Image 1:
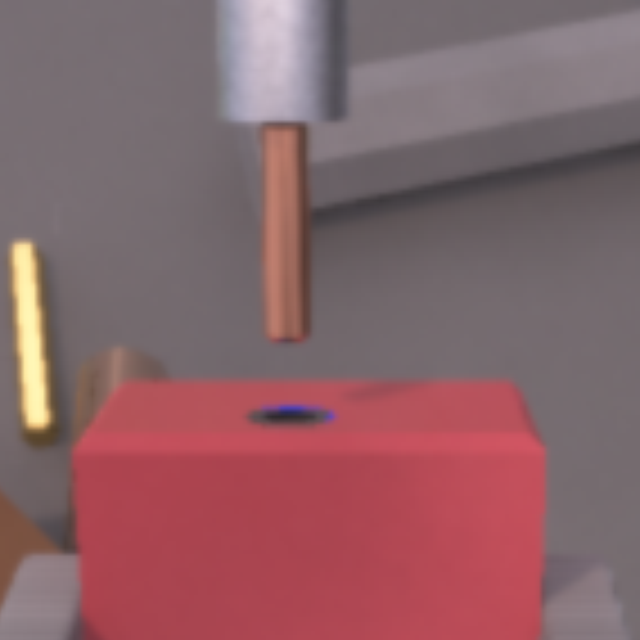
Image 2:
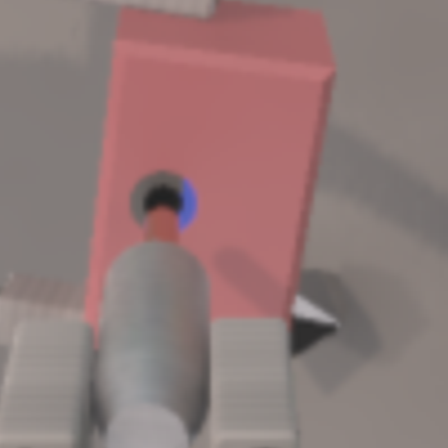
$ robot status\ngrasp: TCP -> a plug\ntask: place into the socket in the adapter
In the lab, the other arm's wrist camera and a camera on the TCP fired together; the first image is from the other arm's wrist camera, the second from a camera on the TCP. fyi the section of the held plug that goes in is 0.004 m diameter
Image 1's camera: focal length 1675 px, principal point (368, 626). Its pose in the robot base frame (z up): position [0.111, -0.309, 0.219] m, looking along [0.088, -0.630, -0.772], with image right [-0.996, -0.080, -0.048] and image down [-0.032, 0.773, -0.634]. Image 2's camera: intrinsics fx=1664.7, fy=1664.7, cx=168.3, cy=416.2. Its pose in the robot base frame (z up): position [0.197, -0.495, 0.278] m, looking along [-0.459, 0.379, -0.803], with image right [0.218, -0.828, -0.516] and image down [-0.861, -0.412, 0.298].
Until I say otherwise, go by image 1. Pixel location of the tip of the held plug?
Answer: (287, 340)
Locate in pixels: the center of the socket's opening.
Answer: (289, 416)
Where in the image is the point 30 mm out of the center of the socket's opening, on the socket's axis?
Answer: (283, 47)
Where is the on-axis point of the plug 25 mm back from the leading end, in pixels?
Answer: (283, 26)
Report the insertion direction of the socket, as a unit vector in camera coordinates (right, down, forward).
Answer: [0.00, 0.94, 0.34]
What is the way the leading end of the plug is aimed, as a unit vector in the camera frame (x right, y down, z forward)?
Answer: [0.00, 0.94, 0.34]
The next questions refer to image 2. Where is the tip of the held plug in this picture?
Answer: (162, 223)
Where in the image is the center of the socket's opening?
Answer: (163, 203)
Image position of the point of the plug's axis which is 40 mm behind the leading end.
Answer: (150, 390)
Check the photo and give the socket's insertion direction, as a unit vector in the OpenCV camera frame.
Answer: [0.02, -0.47, 0.88]
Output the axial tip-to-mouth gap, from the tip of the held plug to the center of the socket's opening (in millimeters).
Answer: 7 mm
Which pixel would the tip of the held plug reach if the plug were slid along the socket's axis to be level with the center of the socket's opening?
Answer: (163, 202)
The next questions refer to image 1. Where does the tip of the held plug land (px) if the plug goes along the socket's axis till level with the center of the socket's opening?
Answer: (288, 416)
